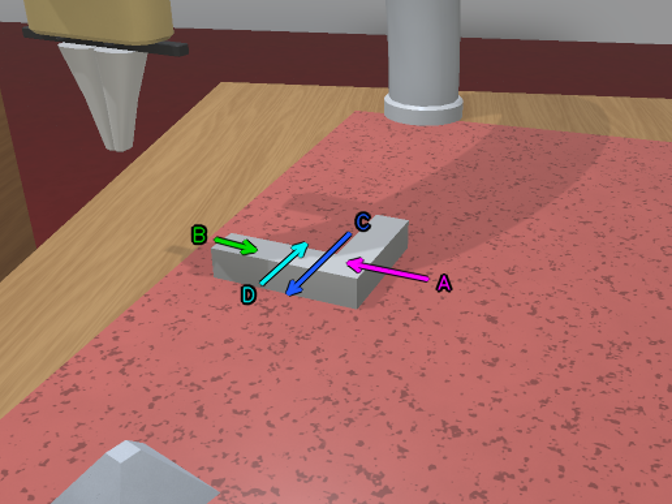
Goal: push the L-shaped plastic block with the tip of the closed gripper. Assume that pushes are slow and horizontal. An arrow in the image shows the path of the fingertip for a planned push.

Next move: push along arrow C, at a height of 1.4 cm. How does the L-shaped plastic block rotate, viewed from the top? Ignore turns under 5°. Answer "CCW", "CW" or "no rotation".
no rotation
